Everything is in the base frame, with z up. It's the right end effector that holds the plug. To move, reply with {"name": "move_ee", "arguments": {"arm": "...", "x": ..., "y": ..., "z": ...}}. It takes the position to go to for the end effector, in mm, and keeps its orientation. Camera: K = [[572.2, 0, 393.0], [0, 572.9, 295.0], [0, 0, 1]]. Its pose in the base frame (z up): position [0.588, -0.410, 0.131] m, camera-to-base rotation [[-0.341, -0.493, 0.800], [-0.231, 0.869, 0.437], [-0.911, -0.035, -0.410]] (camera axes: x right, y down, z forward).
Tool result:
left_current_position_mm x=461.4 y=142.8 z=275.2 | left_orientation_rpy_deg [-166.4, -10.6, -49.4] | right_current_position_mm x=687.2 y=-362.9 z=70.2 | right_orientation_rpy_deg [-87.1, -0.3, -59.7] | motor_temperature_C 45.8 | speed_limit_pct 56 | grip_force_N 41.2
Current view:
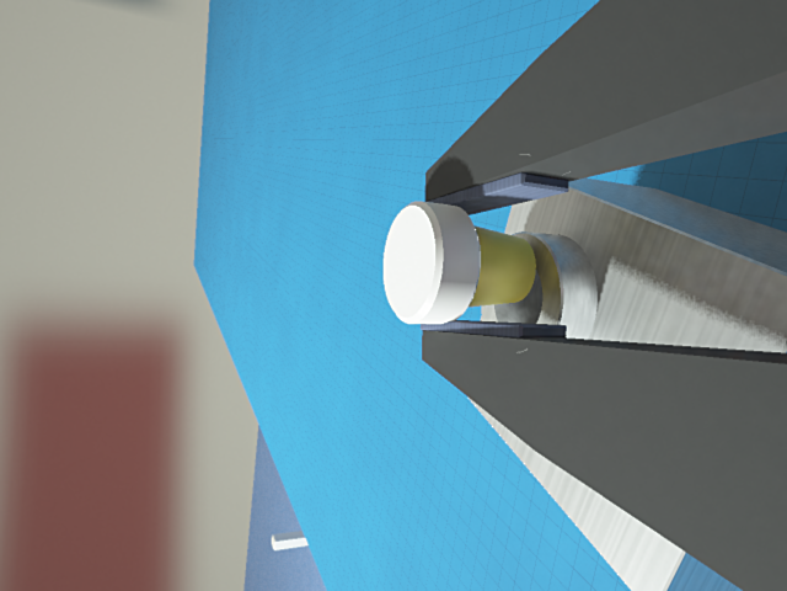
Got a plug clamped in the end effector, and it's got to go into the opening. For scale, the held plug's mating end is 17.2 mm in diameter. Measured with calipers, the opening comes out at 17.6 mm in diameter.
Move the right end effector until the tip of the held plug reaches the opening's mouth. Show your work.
Now at x=687.2 y=-362.9 z=70.2
Move by x=-2.2 y=5.8 z=-1.6
x: 687.2 - 2.2 = 685.0
y: -362.9 + 5.8 = -357.1
z: 70.2 - 1.6 = 68.6
=> {"name": "move_ee", "arguments": {"arm": "right", "x": 685.0, "y": -357.1, "z": 68.6}}
